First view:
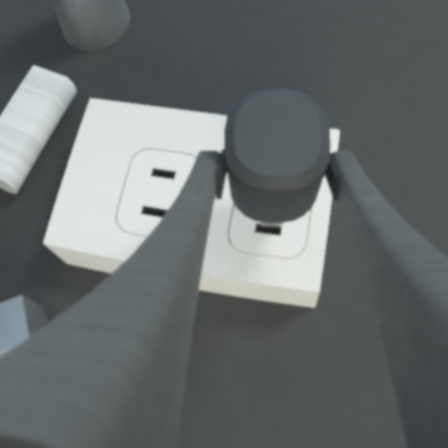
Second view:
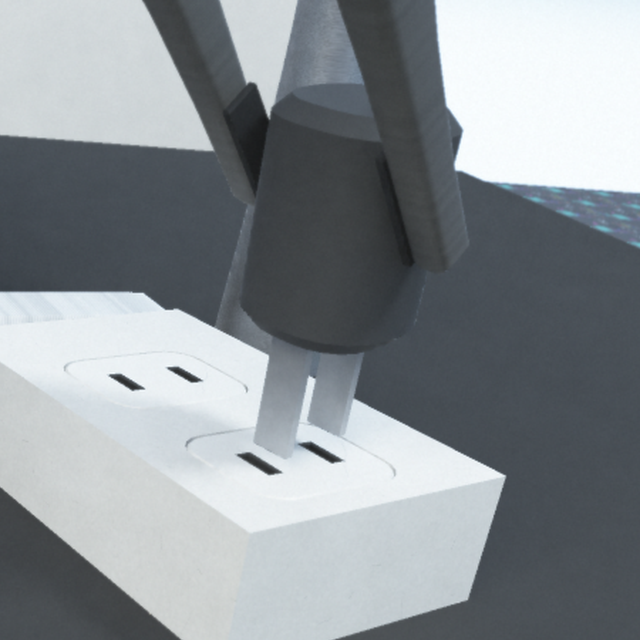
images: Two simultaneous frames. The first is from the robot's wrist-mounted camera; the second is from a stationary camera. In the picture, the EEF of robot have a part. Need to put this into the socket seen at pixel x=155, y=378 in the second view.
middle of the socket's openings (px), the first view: (158, 192)
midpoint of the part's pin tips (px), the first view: (272, 202)
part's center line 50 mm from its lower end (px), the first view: (277, 133)
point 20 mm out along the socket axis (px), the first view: (144, 164)
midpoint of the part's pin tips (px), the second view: (299, 440)
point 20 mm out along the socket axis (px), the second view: (173, 265)
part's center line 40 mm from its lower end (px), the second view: (354, 177)
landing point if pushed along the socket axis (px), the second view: (295, 456)
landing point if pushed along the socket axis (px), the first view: (272, 206)
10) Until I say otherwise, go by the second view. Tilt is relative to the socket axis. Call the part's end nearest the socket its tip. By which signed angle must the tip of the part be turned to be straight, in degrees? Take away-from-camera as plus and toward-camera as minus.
-5°
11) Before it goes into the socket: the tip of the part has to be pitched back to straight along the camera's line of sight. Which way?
Toward the lens
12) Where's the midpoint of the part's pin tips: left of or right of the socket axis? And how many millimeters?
right, 24 mm
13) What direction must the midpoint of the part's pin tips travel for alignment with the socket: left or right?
left
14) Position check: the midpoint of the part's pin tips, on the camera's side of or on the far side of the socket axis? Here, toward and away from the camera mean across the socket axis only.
camera's side
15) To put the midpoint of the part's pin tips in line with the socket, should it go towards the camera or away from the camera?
away
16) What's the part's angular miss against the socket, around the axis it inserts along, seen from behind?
9 degrees counterclockwise
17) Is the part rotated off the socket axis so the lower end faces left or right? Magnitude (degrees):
right, 1 deg
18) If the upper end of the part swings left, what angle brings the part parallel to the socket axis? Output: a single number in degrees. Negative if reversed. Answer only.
-1
